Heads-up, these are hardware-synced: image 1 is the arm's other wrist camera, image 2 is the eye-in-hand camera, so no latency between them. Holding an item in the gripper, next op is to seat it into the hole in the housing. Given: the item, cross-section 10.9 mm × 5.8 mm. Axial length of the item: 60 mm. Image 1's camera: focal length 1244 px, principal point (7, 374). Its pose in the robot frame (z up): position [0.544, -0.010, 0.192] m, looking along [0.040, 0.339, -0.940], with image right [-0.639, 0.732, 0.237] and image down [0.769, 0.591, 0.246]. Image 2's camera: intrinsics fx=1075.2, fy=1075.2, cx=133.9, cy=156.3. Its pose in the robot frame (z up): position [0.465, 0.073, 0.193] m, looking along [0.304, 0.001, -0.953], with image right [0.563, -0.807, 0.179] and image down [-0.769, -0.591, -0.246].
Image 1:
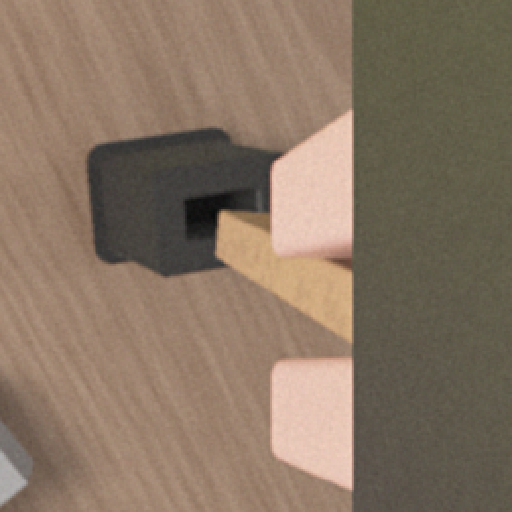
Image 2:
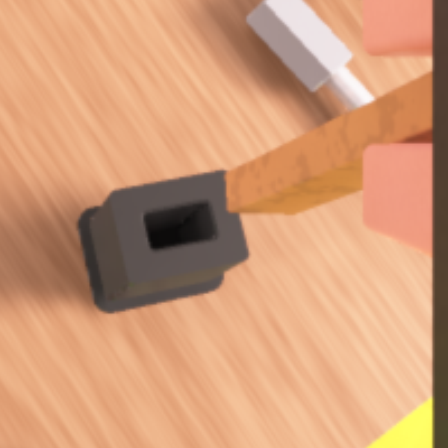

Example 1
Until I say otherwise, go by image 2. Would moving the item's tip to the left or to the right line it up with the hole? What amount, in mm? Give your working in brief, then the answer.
Tip at (261, 193), hole at (179, 225)
Gap along the axis ≈ 25.6 mm
Pushed straight in, it lands at (215, 227)
Its miss has a component of 35.8 px to the right
Scale that way ≈ 5.99 px/mm
Offset = 35.8 / 5.99 = 6.0 mm
Answer: 6.0 mm left

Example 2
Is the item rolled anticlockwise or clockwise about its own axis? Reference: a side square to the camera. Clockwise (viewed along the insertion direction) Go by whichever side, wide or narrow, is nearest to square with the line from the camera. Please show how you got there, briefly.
Across its tip, its midline runs from (260, 173) to (263, 213)
Square to the camera, that would run from (253, 174) to (269, 212)
So it's rolled about 22° clockwise
Answer: clockwise

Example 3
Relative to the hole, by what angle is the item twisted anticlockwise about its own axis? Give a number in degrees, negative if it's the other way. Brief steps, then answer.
Across its tip, its midline runs from (260, 173) to (263, 213)
Matched to the hole, that would run from (256, 173) to (266, 213)
So it's rolled about 10° clockwise
Answer: -10

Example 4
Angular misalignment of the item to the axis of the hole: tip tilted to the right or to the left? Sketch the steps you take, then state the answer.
Tip at (261, 193)
30 mm back along its center line: (383, 141)
If it were straight, that would be at (338, 137)
The difference has a component of 46.7 px to the right
At about 8.29 px/mm, that's 46.7 / 8.29 = 5.6 mm
Its back end leans asin(5.6 / 30) = 11° that way, so its tip points to the left
Answer: left
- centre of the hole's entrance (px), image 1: (222, 214)
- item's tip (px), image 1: (261, 236)
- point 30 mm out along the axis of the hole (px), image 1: (321, 245)
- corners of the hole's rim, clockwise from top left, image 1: (184, 199), (257, 187), (260, 229), (188, 241)
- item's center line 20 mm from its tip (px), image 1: (307, 259)
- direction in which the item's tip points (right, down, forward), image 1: [-0.05, -0.23, 0.97]
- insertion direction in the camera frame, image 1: [-0.24, -0.25, 0.94]
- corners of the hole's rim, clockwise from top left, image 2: (142, 213), (208, 200), (217, 237), (151, 250)
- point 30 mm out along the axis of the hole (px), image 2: (228, 184)
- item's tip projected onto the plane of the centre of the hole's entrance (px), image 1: (184, 211)
